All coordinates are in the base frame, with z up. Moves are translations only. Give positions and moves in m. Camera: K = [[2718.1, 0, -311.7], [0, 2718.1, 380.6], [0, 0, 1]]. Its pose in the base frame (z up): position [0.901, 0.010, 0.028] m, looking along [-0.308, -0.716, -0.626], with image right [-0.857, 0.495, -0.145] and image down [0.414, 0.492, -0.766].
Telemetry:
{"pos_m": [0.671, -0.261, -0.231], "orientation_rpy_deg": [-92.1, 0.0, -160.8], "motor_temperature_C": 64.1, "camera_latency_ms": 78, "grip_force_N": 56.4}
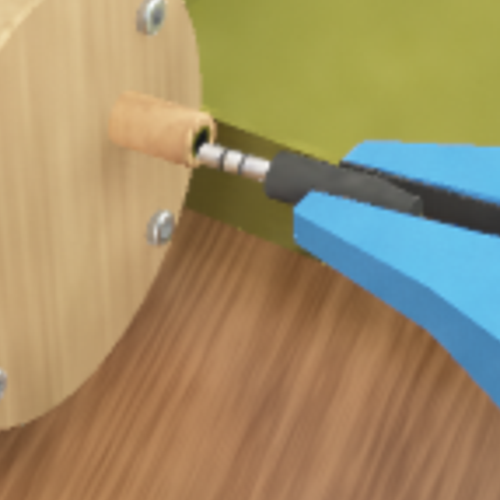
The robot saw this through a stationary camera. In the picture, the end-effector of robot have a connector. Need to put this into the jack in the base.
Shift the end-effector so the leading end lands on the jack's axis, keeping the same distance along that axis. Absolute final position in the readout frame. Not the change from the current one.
[0.669, -0.262, -0.231]
